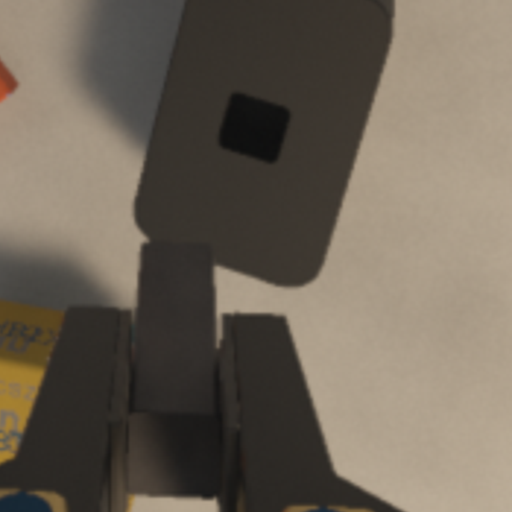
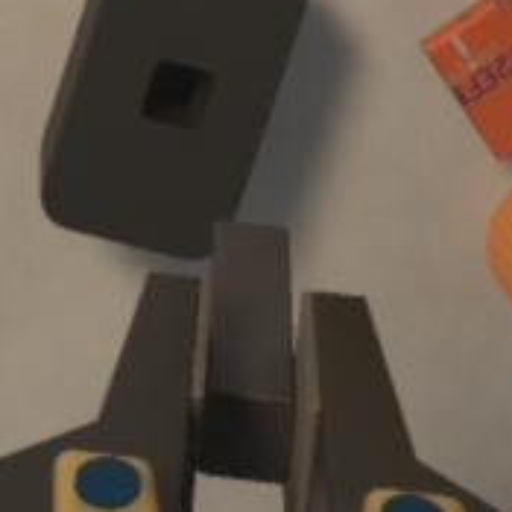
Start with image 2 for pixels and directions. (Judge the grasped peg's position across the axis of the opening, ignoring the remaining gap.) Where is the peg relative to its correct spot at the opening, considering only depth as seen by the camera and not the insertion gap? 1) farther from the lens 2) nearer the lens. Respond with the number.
1
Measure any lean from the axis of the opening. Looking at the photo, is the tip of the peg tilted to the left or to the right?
To the right.
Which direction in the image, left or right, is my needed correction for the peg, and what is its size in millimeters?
Left, 2.1 mm
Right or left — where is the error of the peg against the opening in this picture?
Right
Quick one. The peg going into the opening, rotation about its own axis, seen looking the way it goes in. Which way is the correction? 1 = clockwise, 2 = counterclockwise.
1
